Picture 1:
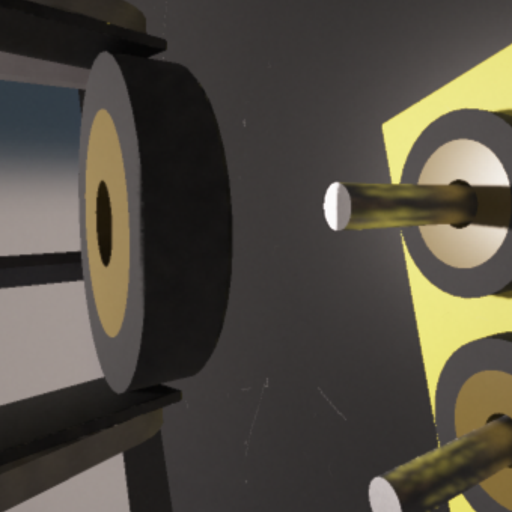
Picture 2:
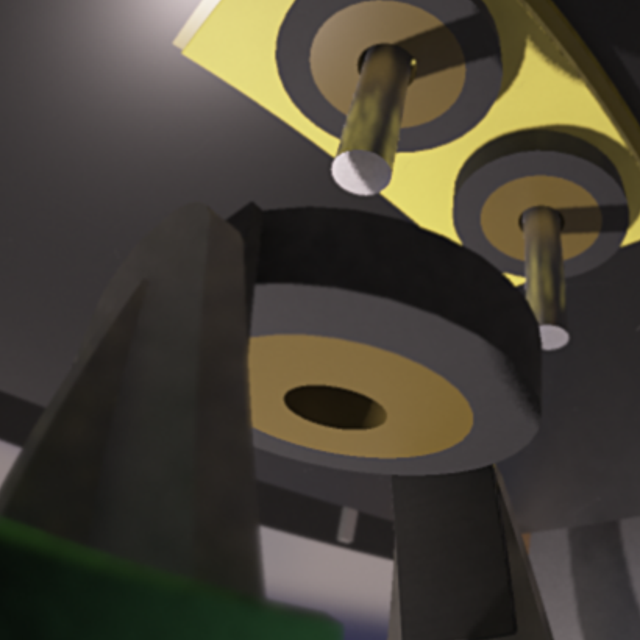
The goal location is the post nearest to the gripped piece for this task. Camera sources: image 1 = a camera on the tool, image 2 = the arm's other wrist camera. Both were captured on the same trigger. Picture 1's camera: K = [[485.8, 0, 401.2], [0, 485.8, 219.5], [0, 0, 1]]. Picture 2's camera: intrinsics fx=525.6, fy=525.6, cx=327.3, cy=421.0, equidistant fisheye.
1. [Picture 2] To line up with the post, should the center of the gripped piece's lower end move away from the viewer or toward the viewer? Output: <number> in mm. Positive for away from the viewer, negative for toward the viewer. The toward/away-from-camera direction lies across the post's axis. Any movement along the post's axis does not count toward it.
0.5

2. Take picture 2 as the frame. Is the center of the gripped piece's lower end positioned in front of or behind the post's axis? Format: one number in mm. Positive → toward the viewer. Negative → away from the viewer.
0.5

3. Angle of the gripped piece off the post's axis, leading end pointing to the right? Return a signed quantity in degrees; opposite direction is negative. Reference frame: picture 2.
0

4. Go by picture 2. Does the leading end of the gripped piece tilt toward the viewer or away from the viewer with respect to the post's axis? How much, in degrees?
0°

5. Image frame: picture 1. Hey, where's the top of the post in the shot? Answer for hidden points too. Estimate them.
(337, 206)

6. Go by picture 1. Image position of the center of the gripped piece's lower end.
(176, 221)

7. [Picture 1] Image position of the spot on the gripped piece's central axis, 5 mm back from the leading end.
(137, 222)

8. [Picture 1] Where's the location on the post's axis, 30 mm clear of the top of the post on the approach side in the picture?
(165, 210)

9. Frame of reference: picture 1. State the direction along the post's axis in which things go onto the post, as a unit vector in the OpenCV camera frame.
[0.76, -0.04, 0.65]

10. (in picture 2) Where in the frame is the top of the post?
(361, 173)

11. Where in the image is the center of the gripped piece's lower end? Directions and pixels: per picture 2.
(348, 339)

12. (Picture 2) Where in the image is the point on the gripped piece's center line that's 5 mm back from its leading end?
(341, 376)

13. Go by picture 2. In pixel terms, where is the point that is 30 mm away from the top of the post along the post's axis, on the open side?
(323, 341)

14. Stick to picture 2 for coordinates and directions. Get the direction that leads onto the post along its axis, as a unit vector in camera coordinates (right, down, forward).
[0.19, -0.91, 0.37]

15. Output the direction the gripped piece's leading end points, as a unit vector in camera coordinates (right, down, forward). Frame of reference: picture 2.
[0.19, -0.91, 0.37]

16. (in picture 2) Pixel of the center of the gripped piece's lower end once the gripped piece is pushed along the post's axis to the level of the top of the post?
(381, 174)

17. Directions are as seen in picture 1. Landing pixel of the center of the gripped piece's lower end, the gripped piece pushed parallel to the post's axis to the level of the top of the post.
(345, 215)
